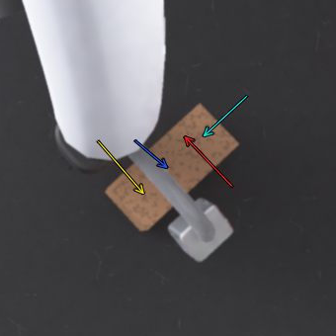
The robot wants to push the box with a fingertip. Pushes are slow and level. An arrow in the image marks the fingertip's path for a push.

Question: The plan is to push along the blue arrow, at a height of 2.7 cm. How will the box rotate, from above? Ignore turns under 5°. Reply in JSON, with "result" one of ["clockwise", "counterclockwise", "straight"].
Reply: {"result": "straight"}
